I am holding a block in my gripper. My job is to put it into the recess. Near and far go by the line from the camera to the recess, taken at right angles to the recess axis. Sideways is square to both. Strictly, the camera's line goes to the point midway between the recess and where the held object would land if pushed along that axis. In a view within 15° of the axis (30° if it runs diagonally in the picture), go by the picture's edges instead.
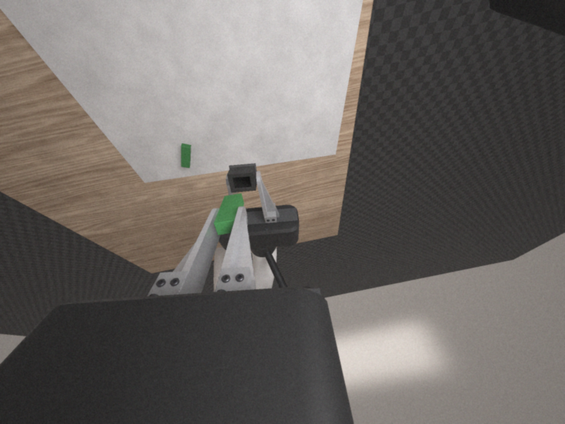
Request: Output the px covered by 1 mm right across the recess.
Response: 0.9
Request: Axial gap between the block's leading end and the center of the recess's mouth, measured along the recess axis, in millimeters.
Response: Can't tell exactly from this far: roughly 15 to 40 mm. A closer look would help.
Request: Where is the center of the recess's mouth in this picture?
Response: (241, 182)
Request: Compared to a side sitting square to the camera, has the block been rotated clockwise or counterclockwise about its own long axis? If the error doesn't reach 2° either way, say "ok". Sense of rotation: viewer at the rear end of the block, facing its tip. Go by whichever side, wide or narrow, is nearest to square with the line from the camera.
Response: Counterclockwise
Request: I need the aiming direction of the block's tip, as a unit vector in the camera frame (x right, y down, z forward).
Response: [-0.09, -0.48, 0.87]
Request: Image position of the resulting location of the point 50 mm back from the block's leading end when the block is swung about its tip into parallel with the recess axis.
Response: (225, 227)
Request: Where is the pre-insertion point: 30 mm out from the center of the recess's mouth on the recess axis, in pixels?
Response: (238, 195)
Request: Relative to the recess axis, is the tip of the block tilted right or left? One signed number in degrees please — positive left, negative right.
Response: 1
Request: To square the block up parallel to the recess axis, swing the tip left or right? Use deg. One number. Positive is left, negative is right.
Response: -1
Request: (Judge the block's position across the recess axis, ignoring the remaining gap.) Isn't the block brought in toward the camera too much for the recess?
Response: No
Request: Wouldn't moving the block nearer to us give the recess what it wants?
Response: Yes
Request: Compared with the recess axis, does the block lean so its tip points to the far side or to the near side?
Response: Far side
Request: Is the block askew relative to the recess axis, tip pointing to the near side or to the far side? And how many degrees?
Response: Far side, 5°
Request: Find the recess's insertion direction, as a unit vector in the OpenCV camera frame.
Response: [-0.05, -0.54, 0.84]
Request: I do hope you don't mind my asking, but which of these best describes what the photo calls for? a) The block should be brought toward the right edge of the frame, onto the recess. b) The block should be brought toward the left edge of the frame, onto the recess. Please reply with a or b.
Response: a
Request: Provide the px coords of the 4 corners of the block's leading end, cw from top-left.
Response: (225, 196), (241, 193), (243, 202), (227, 205)
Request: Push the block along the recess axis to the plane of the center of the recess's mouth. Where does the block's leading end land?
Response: (237, 189)
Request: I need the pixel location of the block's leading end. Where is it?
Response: (234, 199)
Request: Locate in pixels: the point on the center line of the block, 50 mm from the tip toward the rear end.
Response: (227, 224)
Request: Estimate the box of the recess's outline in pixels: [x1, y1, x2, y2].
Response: [232, 176, 251, 188]
